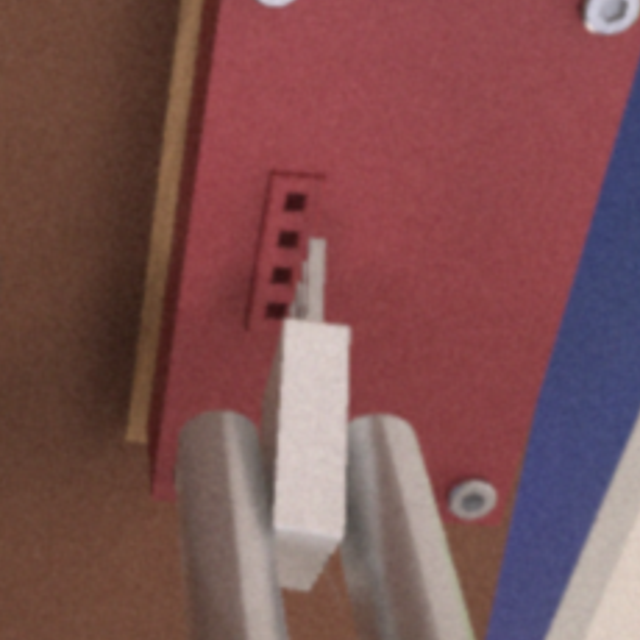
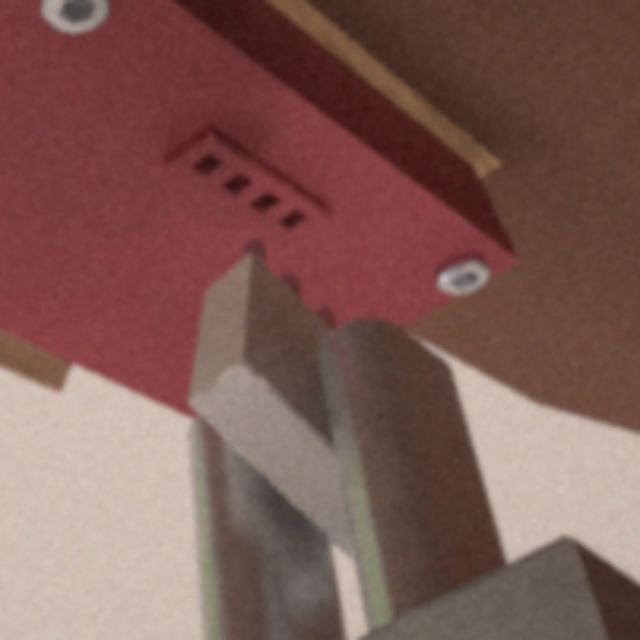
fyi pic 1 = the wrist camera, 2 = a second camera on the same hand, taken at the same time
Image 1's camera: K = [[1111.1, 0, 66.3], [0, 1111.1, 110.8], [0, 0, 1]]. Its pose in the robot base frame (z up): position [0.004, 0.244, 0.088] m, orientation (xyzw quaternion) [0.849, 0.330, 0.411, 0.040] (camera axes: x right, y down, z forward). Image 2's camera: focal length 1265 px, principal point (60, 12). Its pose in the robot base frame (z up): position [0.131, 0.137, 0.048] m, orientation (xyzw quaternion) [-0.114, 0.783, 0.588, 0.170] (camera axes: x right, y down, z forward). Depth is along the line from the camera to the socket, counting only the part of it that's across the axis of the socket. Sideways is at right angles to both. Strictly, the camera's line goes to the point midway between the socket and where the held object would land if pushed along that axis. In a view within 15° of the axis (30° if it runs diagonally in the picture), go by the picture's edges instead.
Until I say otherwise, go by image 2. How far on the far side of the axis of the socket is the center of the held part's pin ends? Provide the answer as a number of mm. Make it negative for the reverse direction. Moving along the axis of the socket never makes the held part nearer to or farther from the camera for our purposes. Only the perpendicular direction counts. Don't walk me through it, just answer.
4
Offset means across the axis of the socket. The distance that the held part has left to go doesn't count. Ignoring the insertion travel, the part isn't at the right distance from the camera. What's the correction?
Bring it closer to the camera.
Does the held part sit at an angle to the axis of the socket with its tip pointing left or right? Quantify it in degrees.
right, 8°
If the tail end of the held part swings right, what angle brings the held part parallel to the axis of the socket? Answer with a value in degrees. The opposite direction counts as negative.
8
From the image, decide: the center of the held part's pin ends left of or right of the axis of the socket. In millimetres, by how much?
right, 2 mm
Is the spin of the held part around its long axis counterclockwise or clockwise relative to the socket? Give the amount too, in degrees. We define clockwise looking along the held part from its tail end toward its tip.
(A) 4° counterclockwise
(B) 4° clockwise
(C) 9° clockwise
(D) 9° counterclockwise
A
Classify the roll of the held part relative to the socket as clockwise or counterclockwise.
counterclockwise
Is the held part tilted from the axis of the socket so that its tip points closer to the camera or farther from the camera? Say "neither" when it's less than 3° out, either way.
farther
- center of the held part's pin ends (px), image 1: (306, 275)
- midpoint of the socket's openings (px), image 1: (285, 259)
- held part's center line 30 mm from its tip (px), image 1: (293, 556)
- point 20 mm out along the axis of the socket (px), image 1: (316, 356)
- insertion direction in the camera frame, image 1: [0.02, -0.39, 0.92]
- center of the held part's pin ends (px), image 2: (307, 296)
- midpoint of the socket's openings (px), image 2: (252, 194)
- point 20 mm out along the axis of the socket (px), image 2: (302, 356)
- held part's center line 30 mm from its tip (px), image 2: (308, 469)
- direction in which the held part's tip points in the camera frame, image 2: [0.18, -0.25, 0.95]
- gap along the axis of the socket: 11 mm
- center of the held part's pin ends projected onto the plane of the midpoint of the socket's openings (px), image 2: (279, 209)
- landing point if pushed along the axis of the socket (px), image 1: (289, 225)
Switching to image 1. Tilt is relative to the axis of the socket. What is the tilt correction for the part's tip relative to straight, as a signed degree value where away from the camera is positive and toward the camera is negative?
+28°
